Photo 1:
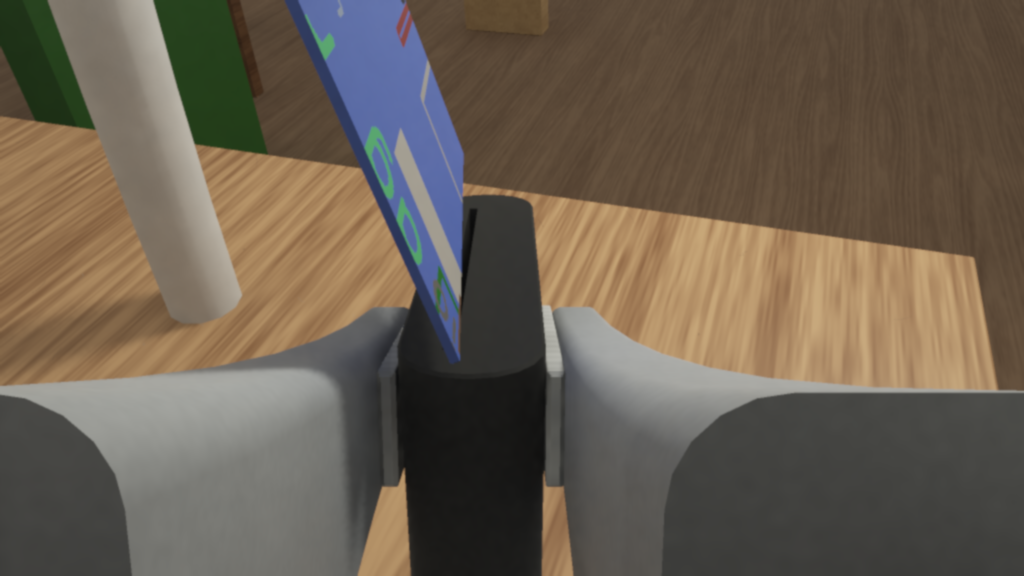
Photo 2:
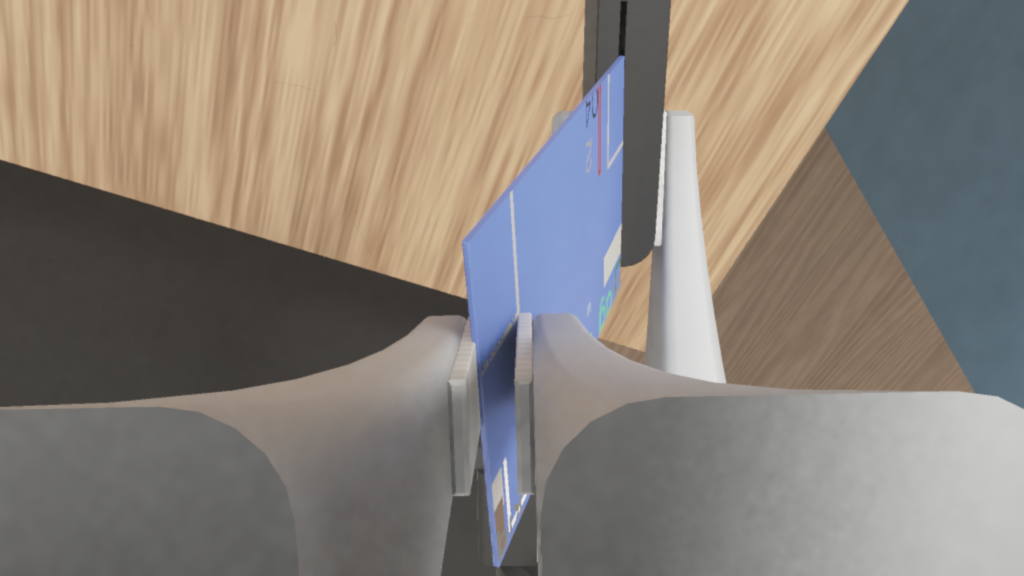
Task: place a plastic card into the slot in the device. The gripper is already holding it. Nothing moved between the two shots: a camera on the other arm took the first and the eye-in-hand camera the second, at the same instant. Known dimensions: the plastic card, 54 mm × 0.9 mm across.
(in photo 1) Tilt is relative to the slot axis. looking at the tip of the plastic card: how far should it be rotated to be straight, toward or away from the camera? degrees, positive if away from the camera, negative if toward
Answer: -8°
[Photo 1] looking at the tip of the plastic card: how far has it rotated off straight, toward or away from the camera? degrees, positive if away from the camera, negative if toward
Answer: +8°
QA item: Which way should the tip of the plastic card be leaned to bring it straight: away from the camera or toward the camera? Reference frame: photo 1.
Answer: The tip should be leaned 8° toward the camera.
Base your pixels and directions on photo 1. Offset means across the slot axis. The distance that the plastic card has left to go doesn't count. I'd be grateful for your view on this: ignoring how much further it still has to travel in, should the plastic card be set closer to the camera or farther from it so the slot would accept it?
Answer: farther
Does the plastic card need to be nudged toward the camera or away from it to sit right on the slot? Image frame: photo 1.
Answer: Away from it
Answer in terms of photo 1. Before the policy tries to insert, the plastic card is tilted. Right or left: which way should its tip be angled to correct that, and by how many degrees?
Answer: Left, 19 degrees
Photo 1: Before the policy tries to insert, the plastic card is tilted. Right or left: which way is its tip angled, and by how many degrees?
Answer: Right, 19 degrees
